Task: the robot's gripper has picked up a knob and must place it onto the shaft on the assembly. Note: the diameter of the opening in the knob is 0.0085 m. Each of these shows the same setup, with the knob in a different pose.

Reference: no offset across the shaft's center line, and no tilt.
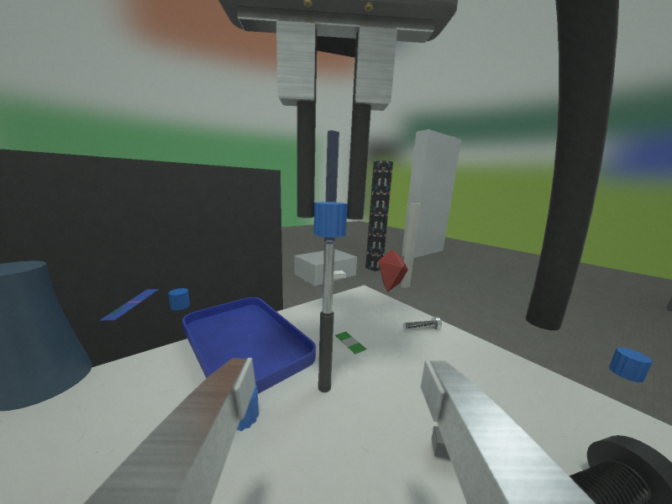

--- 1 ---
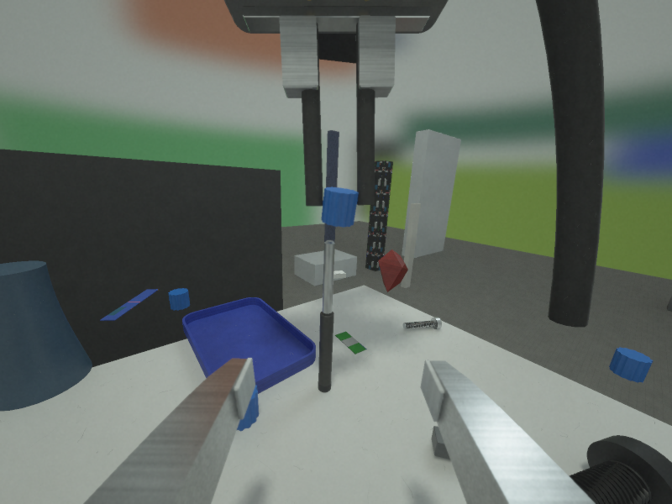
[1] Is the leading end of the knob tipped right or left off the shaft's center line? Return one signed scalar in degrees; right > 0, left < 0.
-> -5
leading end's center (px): [337, 221]
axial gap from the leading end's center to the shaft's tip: 14.7 mm

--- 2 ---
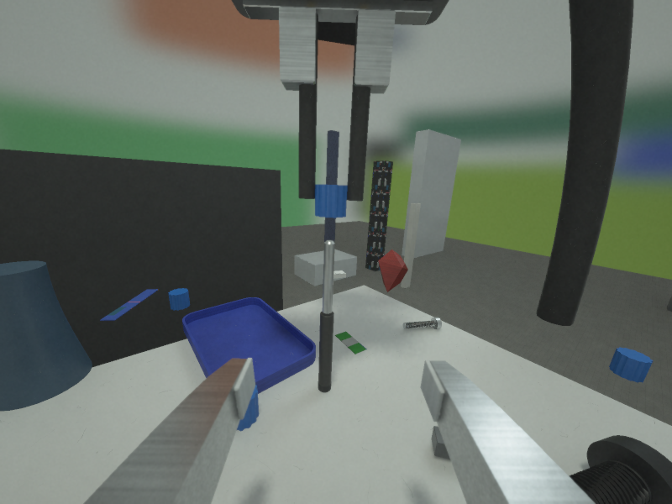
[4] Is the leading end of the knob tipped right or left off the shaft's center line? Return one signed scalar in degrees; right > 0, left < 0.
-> 0
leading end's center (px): [330, 215]
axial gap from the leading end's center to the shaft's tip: 18.0 mm

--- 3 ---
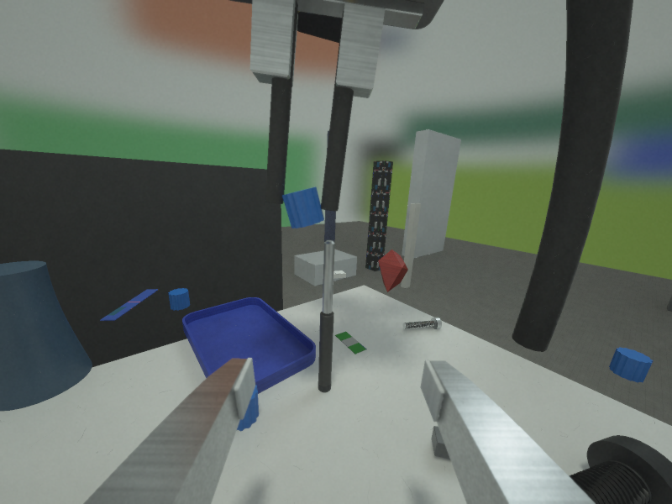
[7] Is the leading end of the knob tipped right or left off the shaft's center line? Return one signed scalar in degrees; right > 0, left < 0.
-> 16
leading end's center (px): [307, 223]
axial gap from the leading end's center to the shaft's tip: 13.8 mm

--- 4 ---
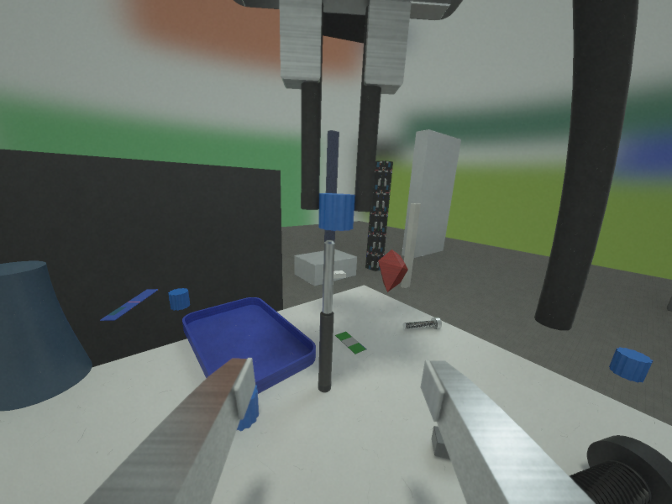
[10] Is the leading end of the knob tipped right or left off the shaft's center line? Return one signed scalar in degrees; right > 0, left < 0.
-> 0
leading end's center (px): [335, 227]
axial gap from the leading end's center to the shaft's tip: 12.0 mm

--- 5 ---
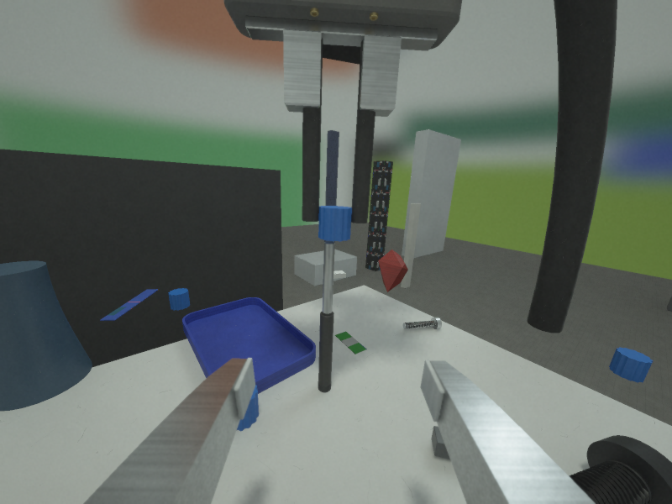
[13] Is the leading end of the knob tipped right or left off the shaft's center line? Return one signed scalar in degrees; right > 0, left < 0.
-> 0
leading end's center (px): [334, 237]
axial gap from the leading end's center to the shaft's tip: 2.2 mm

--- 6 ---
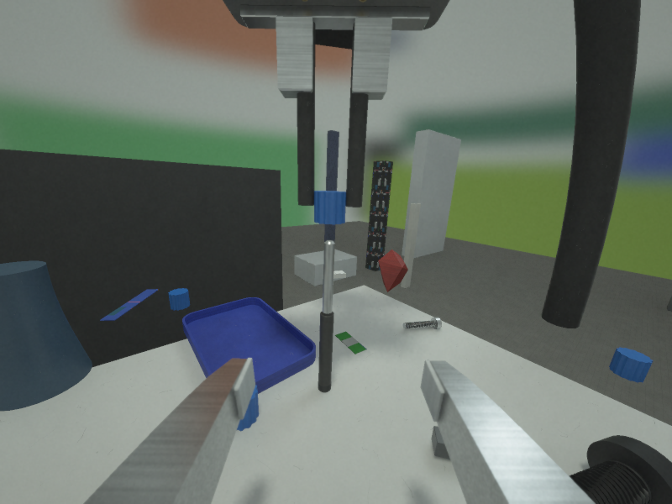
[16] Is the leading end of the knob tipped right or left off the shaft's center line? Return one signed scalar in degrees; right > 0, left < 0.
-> 1
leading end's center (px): [329, 222]
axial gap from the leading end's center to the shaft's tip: 13.2 mm

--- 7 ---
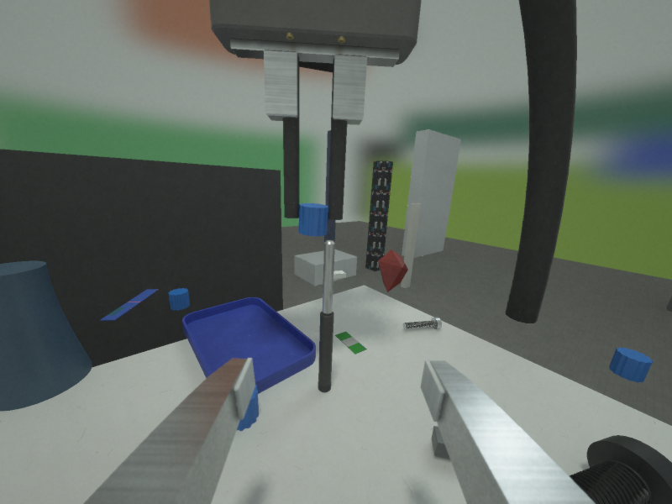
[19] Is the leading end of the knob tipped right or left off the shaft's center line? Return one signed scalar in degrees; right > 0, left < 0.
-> -2
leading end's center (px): [312, 232]
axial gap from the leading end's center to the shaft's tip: 1.1 mm
